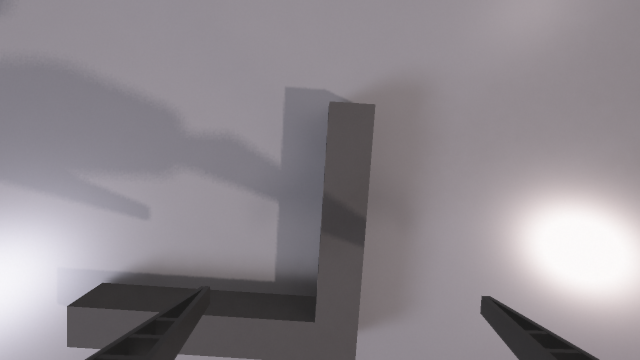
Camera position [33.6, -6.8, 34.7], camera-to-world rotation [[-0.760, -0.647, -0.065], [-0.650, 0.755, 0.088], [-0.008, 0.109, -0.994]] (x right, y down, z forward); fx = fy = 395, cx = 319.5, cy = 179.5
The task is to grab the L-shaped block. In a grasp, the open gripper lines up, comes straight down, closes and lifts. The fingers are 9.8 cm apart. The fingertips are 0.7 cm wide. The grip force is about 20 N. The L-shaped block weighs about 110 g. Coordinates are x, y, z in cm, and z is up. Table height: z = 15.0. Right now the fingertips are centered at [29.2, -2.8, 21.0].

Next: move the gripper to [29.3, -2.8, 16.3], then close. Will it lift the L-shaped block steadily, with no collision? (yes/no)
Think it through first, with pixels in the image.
Open fingertips: [235, 254] and [439, 261]
Their height above the table: 1.3 cm
Way in: clear.
The fingers overlap it by 1.6 cm from their tips.
Width at the pads: 1.8 cm
Once gripped, the pads press on it head-on.
Weight: about 110 g
Center of mass: [271, 274], 3.3 cm horizontally from the middle of where it's gripped
The pads can hold that.
Answer: yes

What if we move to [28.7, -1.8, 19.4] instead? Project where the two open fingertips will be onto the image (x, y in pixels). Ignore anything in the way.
[215, 306] and [456, 314]

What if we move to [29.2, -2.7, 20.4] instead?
[213, 290] and [472, 299]

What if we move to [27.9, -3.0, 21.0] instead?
[239, 314] and [509, 323]

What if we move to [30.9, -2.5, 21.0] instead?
[167, 271] and [440, 280]

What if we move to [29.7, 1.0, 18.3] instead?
[164, 326] and [388, 333]

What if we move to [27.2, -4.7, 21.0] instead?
[285, 291] and [557, 300]
